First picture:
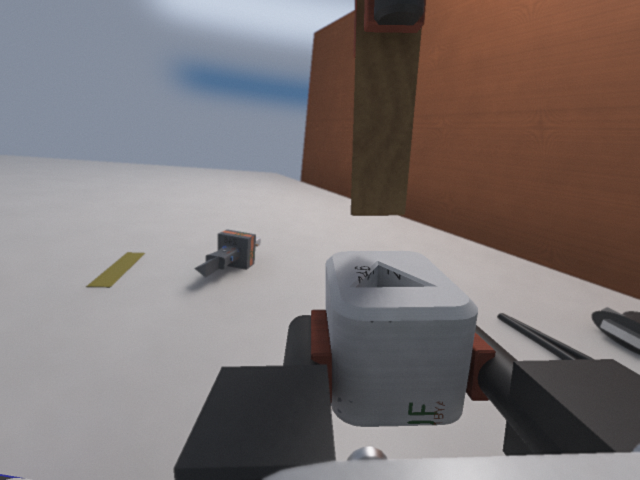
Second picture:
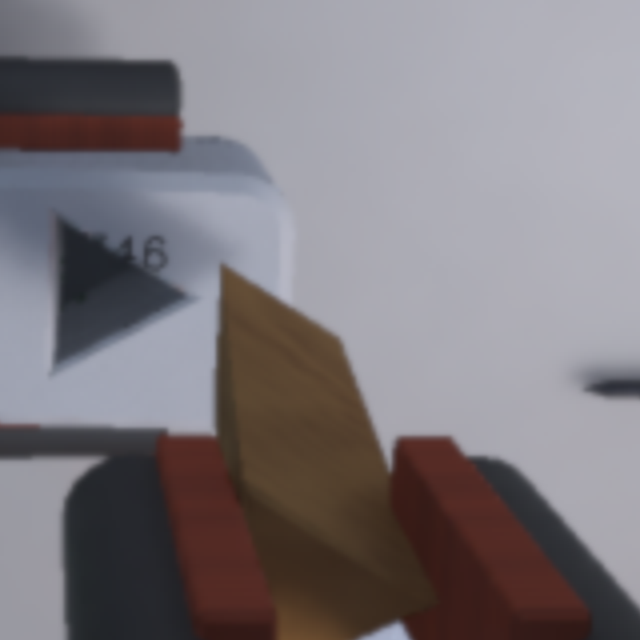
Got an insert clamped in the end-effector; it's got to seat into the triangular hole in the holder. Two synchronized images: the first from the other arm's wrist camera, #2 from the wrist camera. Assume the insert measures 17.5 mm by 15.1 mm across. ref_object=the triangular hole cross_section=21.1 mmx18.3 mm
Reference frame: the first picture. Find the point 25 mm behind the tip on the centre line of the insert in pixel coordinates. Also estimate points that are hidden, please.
(379, 133)

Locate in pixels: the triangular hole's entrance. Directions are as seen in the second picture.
(99, 295)

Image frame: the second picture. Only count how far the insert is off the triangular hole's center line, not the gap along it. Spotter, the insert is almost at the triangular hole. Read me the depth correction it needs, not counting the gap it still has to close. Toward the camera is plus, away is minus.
+3.5 mm

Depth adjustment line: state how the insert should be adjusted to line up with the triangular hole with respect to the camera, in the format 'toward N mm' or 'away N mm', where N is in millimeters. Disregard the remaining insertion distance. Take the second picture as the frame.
toward 3.5 mm

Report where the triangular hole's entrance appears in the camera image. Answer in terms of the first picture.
(387, 276)

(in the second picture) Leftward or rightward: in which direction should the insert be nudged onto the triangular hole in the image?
Leftward

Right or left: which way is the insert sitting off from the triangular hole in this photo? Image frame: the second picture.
right

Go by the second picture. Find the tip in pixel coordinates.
(257, 331)

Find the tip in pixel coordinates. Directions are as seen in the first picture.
(374, 212)

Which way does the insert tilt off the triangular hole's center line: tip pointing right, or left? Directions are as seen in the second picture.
Right

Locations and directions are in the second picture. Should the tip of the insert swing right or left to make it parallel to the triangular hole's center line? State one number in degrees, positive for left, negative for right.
3

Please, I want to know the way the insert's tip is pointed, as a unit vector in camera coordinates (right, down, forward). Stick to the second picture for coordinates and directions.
[0.05, -0.15, 0.99]

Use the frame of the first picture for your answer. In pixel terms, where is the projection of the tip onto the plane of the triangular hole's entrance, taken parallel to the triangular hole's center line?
(372, 255)

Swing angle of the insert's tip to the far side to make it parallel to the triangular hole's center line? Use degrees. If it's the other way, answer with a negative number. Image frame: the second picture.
-1

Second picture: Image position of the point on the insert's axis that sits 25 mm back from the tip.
(270, 406)

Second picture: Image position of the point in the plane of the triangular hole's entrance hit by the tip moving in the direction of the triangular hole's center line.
(244, 296)

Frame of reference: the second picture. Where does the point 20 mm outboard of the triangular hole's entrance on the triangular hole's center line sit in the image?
(98, 343)

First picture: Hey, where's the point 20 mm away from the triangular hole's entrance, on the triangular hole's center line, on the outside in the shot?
(391, 208)

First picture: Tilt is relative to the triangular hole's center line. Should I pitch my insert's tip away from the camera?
No.

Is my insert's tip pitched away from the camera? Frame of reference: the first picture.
Yes.
